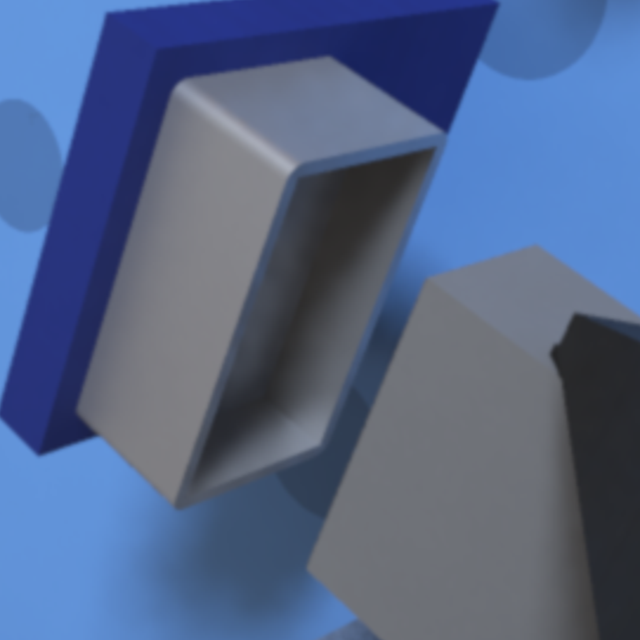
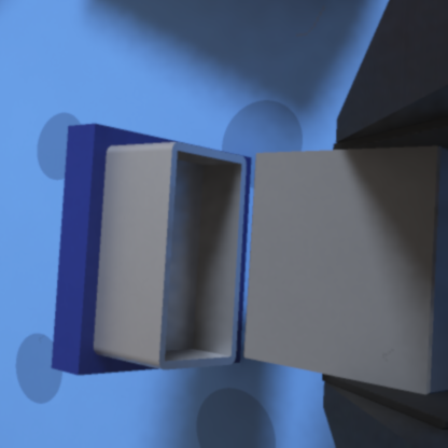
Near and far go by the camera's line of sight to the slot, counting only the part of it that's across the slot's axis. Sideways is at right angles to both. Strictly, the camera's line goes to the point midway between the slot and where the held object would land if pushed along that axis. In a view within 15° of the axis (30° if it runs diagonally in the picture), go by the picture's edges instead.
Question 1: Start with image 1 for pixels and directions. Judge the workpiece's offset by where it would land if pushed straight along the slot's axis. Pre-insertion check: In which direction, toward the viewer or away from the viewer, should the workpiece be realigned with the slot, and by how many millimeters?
Away from the viewer, 1 mm
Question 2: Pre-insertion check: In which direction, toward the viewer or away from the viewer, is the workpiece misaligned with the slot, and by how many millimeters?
Toward the viewer, 1 mm
